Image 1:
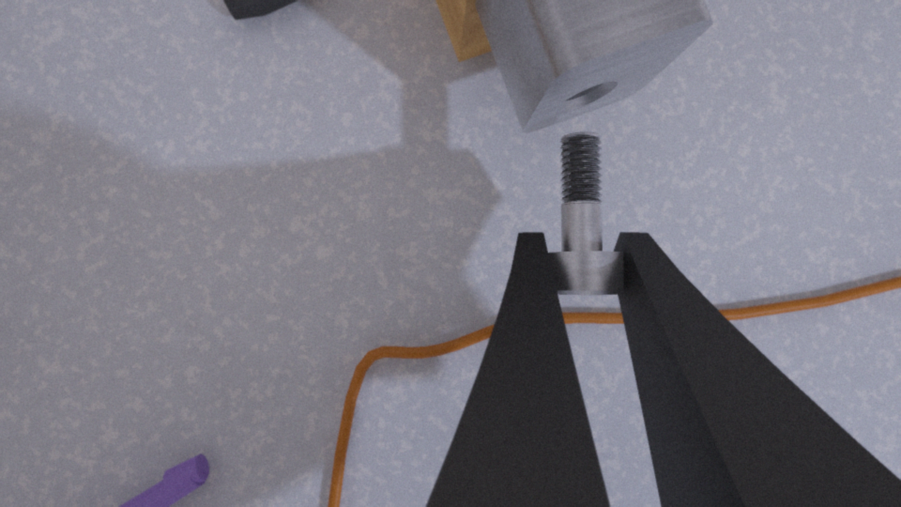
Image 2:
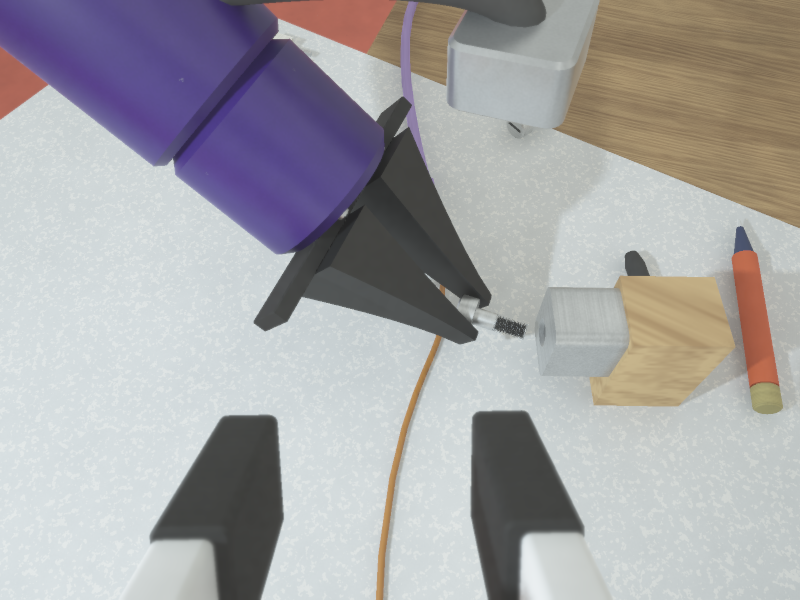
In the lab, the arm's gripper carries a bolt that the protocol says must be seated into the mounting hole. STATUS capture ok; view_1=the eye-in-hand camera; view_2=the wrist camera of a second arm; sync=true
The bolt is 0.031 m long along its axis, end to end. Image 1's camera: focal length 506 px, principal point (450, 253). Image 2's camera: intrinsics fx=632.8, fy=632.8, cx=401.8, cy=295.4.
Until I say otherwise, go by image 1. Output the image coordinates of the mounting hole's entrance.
(586, 97)
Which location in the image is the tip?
(580, 137)
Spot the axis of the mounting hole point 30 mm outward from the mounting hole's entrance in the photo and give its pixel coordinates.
(643, 247)
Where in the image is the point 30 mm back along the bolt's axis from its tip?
(582, 290)
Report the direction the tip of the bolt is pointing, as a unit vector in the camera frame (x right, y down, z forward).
[0.00, -1.00, 0.04]
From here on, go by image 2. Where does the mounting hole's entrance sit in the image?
(542, 332)
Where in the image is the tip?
(525, 332)
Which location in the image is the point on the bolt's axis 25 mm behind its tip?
(469, 314)
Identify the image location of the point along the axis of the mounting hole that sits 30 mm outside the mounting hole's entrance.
(470, 331)
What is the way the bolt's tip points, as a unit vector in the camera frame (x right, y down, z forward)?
[0.93, 0.30, -0.20]
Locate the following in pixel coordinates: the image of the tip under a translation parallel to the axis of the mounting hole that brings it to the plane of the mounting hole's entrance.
(539, 332)
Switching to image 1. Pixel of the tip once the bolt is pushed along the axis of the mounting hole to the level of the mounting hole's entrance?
(569, 108)
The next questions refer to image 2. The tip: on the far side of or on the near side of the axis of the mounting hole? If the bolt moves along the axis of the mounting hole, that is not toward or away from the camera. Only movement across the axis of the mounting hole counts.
far side
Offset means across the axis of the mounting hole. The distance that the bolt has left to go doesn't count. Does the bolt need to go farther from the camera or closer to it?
Closer to the camera, by 4.6 mm.
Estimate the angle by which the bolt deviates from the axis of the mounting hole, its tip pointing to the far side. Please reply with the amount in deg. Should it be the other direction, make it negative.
-11
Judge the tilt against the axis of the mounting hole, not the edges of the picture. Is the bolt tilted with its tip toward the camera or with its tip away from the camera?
It's tilted 11° with its tip toward the camera.
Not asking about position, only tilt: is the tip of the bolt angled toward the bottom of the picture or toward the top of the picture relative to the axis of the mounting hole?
down
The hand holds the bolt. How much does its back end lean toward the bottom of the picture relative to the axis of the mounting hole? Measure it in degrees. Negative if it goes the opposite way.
-17
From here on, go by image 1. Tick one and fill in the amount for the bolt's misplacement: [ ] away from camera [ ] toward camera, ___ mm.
Away from camera, 2.9 mm
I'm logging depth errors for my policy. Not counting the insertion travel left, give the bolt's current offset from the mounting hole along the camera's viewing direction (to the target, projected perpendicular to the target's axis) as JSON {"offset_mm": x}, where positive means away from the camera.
{"offset_mm": 2.9}
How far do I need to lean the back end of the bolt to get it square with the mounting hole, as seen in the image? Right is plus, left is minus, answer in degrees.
19°
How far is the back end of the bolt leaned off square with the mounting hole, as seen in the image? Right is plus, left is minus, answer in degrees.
-19°
